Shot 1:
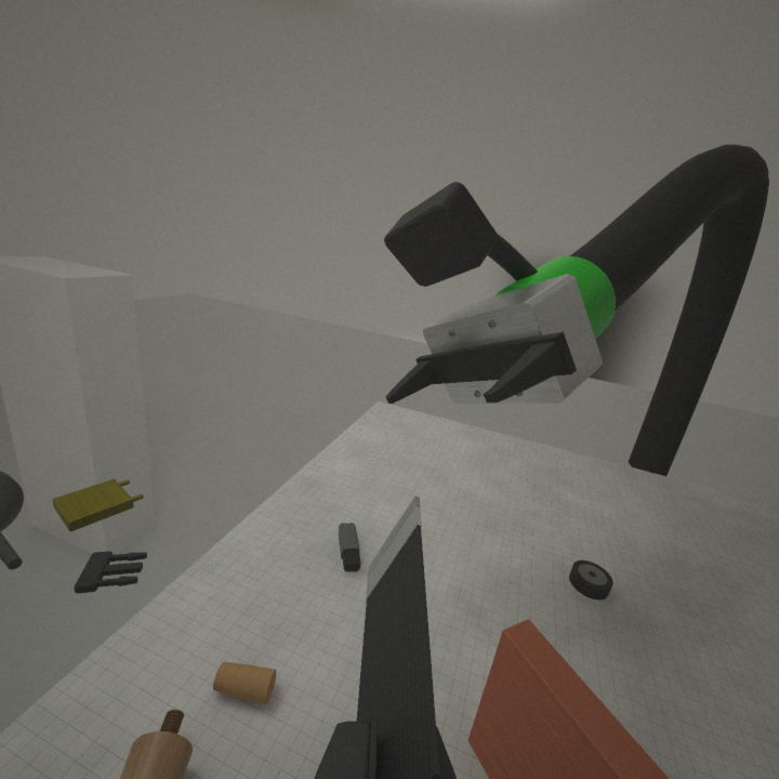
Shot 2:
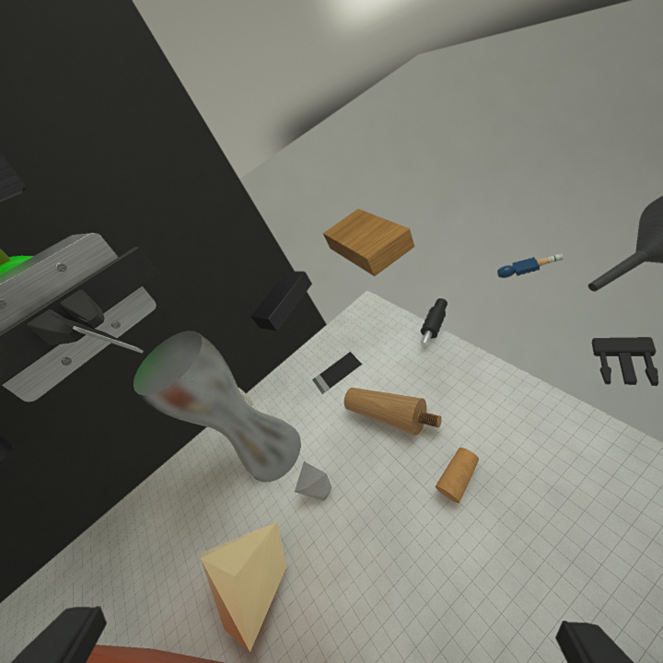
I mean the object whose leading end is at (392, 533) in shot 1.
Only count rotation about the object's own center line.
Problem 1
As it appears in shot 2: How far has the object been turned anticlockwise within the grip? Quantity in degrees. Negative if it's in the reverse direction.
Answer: 26.3
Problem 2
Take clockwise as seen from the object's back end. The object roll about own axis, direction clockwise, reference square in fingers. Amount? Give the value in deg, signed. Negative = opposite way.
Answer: 26.3
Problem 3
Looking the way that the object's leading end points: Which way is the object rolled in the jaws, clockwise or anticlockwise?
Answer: clockwise
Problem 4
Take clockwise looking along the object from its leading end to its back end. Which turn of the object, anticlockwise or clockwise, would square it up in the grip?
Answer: clockwise
